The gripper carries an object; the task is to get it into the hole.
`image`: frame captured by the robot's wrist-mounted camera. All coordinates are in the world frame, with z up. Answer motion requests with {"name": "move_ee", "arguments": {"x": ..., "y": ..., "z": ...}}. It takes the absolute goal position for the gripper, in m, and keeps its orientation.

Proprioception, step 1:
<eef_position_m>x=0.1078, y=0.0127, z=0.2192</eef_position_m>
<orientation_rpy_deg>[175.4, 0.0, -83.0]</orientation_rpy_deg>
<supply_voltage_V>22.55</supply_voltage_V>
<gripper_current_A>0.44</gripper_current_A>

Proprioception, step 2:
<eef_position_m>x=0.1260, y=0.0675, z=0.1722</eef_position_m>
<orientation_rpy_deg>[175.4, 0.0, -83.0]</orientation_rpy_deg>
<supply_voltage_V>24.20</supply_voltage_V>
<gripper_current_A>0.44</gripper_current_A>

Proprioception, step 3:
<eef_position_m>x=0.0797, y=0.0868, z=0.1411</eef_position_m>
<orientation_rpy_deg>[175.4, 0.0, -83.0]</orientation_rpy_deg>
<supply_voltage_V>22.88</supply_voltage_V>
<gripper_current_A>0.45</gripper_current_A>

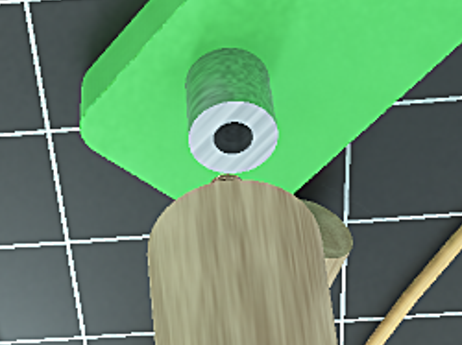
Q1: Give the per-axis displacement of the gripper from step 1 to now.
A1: x=-0.0281, y=0.0741, z=-0.0781
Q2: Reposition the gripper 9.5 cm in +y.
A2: {"name": "move_ee", "arguments": {"x": 0.0797, "y": 0.1818, "z": 0.1411}}
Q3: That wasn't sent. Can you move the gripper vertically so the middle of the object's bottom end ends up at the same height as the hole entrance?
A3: {"name": "move_ee", "arguments": {"x": 0.0797, "y": 0.0868, "z": 0.1176}}
